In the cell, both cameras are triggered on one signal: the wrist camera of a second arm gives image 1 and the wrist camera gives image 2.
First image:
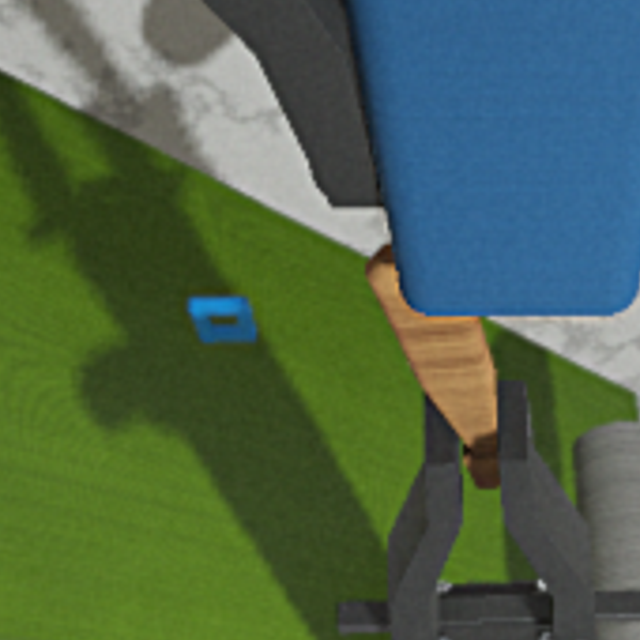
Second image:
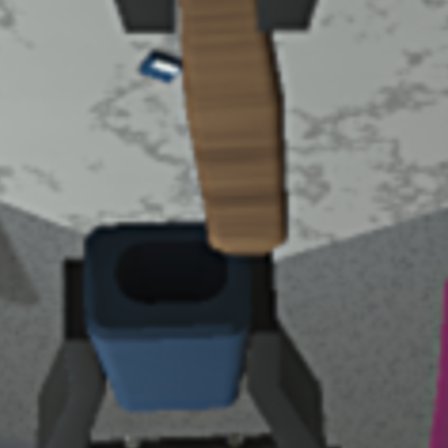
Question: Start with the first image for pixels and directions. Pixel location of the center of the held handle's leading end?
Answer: [407, 251]
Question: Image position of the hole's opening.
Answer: [512, 241]
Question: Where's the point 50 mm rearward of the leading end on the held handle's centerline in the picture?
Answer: [461, 388]
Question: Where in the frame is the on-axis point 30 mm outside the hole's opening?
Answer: [513, 362]
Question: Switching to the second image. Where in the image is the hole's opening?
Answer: [171, 272]
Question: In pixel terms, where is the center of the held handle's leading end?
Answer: [250, 246]
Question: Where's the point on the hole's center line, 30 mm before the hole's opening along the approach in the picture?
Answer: [164, 205]
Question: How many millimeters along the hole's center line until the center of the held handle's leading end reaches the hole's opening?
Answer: 5.4 mm
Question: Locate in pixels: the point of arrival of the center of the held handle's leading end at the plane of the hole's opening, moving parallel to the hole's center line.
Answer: [249, 257]
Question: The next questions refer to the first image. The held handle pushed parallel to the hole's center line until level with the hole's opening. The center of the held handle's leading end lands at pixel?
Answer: [403, 225]
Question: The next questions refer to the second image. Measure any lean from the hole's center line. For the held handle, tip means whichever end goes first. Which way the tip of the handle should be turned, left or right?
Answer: It should be turned to the left.
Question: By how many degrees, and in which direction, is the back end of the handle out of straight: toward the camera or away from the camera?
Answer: 8°, away from the camera
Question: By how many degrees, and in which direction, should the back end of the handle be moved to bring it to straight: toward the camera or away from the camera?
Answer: 8°, toward the camera
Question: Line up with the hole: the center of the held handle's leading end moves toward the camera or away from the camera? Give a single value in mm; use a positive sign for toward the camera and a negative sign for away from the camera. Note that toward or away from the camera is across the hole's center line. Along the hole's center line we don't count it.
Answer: 3.2
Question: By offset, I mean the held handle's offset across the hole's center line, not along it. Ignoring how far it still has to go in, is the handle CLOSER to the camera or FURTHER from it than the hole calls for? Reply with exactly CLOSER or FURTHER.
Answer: FURTHER
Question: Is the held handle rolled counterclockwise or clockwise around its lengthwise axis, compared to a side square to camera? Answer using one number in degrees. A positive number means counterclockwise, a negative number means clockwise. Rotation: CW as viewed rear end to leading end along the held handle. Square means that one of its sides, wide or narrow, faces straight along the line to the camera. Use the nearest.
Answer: -5
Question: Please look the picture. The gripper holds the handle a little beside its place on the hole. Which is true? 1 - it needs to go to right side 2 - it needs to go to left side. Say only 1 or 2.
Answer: 2
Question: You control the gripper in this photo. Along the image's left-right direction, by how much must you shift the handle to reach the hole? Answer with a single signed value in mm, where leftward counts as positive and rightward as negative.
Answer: +15.4 mm
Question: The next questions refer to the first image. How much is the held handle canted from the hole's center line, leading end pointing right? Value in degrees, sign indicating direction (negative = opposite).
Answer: -6
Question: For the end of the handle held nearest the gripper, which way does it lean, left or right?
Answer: right
